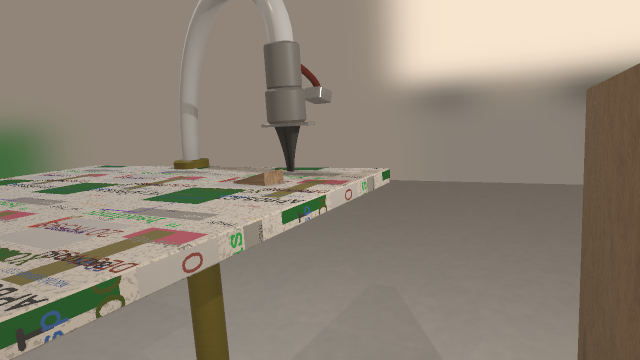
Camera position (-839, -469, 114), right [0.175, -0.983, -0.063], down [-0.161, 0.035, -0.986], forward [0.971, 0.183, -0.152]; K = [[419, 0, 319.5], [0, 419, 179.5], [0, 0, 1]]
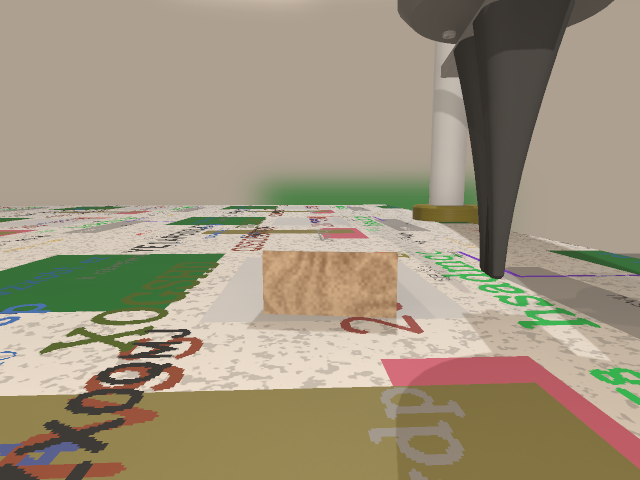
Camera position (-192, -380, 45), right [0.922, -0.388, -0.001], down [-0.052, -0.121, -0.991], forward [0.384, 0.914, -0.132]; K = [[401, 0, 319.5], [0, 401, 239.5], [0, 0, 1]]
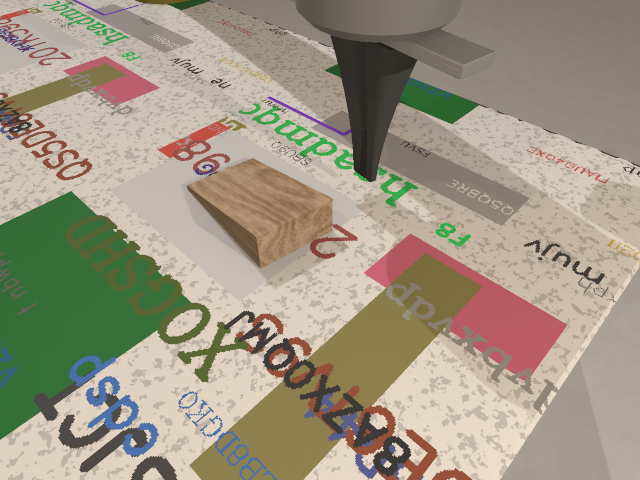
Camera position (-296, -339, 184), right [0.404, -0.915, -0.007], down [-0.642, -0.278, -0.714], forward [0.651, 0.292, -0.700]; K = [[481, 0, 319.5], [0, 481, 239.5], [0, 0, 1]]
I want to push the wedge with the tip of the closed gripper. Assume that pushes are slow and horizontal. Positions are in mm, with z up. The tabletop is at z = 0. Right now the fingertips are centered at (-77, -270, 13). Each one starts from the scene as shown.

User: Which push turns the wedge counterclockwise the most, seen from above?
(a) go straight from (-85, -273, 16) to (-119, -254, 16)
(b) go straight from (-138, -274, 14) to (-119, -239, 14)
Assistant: (b)
